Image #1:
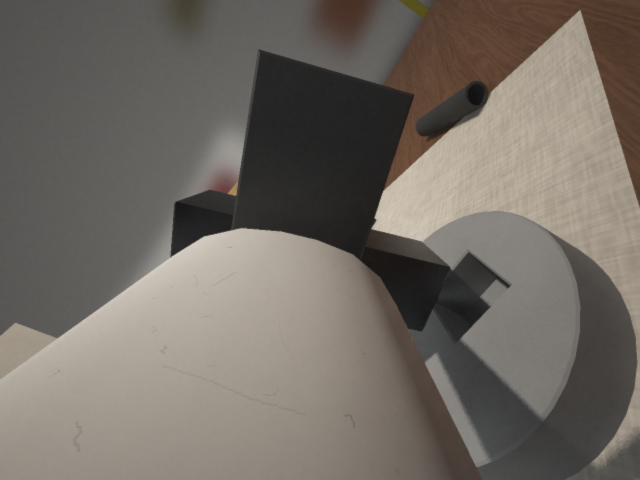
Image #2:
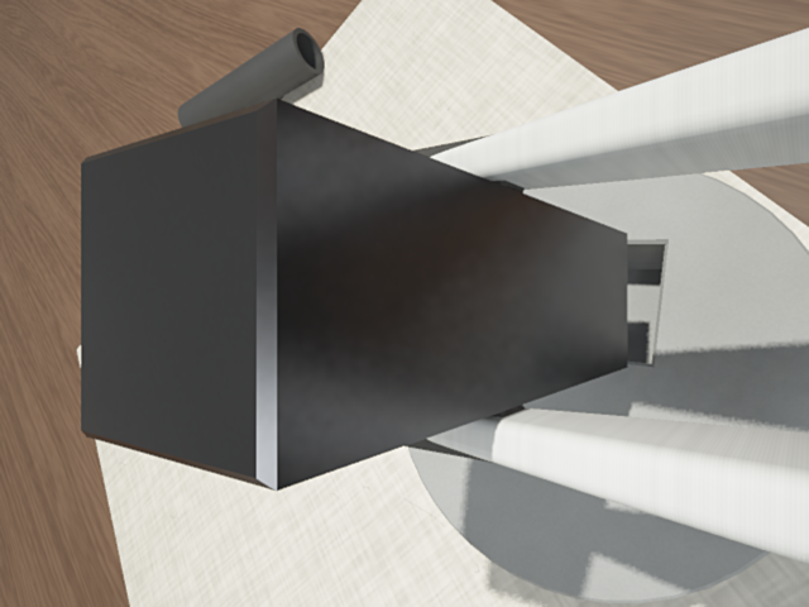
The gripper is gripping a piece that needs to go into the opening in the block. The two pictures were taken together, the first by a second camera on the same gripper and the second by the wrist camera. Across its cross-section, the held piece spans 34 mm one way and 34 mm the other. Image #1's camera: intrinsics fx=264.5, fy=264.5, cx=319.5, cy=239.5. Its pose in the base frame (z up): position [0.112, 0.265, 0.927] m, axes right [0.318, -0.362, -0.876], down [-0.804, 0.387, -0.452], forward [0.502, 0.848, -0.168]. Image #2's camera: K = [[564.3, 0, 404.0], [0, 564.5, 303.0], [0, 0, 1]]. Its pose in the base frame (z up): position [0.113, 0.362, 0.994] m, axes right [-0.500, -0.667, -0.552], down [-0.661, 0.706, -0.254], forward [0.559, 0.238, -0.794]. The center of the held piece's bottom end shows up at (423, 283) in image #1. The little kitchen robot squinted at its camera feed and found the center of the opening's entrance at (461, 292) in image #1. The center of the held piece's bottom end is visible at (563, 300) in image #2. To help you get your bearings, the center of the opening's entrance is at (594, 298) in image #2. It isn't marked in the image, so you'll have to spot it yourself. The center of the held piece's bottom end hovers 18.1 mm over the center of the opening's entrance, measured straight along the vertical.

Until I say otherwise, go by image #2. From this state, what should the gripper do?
Tilt the piece's back end 3° to the right and 14° toward the top of the picture, pivoting on its tip. Roll it 3° clockwise, as seen from its back end. Move the piece 4 mm to the right and 5 mm toward the top of the picture. Then guide it straight in.
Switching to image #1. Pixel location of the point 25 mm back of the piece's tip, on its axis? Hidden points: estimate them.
(376, 272)
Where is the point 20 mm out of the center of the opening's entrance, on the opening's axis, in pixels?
(429, 275)
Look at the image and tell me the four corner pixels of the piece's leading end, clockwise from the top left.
(423, 244), (450, 268), (424, 328), (403, 294)
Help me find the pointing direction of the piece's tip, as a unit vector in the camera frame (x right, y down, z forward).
[0.97, 0.23, 0.08]
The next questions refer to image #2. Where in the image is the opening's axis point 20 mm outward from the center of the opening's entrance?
(573, 279)
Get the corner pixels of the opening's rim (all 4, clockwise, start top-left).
(547, 243), (664, 242), (650, 363), (530, 350)
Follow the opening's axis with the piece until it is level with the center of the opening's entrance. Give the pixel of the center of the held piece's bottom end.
(583, 316)
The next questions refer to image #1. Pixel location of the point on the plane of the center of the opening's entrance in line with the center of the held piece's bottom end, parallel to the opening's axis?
(452, 298)
